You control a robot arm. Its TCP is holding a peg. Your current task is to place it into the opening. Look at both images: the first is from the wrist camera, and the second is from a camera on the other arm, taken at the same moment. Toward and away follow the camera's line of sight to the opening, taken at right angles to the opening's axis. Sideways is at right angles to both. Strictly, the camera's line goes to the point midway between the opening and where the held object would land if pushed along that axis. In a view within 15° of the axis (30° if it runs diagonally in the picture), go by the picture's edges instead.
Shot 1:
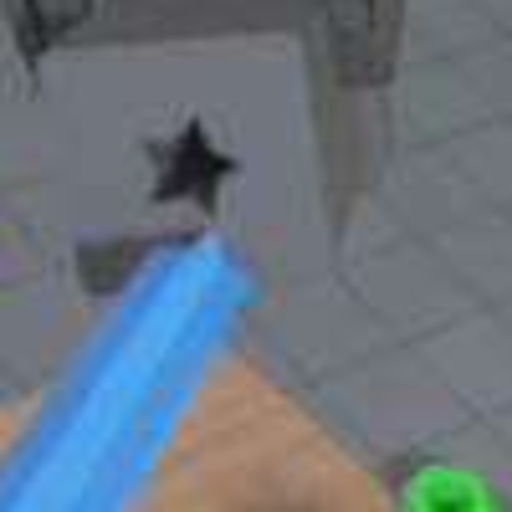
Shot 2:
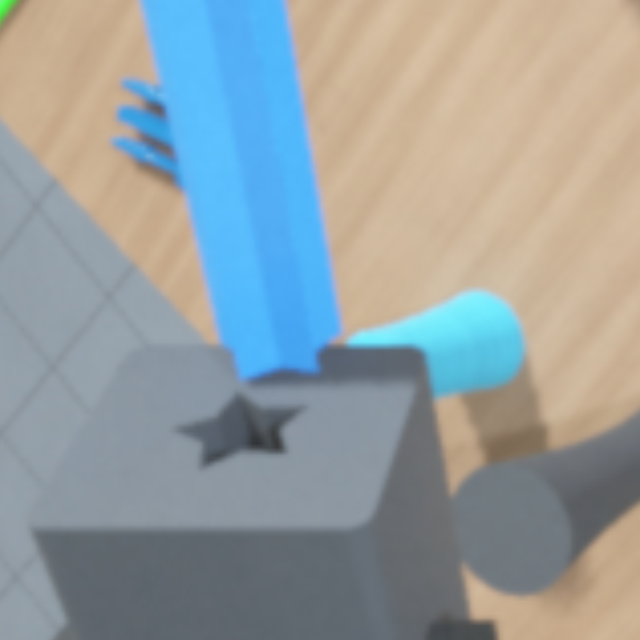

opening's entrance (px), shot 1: (188, 169)
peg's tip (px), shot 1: (201, 275)
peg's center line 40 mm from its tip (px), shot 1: (62, 492)
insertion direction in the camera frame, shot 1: [-0.01, -0.42, 0.91]
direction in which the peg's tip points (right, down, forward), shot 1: [0.02, -0.42, 0.91]
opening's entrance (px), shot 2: (240, 429)
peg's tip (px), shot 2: (281, 351)
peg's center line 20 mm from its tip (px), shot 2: (224, 68)
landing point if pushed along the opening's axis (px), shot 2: (282, 355)
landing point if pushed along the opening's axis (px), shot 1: (202, 274)
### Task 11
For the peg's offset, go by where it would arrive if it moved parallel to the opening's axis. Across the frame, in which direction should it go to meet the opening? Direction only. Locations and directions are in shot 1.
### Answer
left
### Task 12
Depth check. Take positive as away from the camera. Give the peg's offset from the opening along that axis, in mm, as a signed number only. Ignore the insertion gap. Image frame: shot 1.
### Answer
+7.1
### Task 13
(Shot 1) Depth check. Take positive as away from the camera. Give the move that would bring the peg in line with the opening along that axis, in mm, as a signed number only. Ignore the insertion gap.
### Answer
-7.1
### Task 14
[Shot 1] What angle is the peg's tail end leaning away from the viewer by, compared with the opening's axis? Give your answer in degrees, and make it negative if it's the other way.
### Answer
1.2
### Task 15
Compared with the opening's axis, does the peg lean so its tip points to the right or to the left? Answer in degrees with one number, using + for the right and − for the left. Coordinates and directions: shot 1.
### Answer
1.4
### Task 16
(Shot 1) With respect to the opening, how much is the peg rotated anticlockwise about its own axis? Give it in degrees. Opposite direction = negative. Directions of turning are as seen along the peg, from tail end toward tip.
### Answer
-5.4
